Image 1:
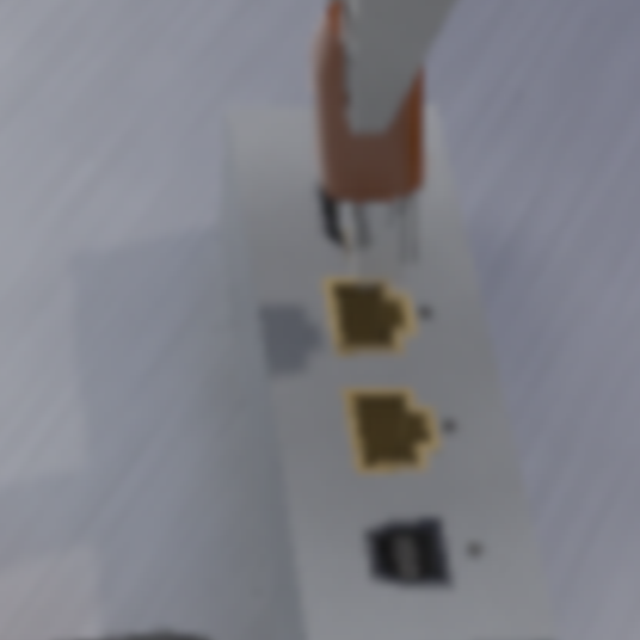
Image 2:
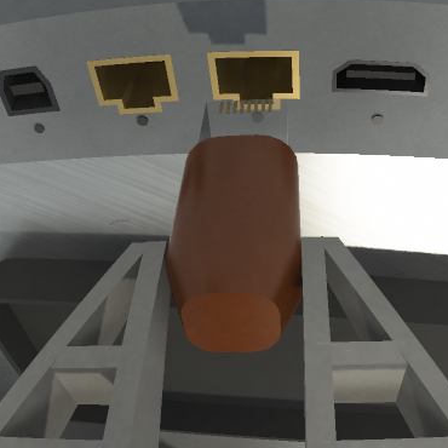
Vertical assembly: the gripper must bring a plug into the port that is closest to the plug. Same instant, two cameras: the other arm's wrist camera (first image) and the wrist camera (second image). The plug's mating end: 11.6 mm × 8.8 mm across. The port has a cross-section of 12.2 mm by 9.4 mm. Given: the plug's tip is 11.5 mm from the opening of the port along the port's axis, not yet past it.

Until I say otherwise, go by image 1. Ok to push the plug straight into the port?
Not yet. Swing the plug's back end 7° right, pivoting on its tip. Then push it straight in.

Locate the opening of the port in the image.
(363, 315)

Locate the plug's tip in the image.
(373, 255)

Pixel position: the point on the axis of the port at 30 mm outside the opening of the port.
(385, 152)

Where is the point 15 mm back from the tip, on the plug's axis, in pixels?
(370, 169)

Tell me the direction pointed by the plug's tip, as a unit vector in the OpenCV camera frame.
[0.11, 0.67, 0.74]

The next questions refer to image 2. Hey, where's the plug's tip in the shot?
(248, 118)

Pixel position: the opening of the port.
(254, 75)

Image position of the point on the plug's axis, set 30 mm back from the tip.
(236, 258)

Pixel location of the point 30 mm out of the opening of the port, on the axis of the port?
(234, 204)

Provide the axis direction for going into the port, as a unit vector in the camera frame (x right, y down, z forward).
[0.06, -0.85, 0.53]

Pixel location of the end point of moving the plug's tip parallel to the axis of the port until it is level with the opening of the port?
(254, 76)

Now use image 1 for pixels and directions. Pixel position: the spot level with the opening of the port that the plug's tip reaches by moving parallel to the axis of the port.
(364, 315)
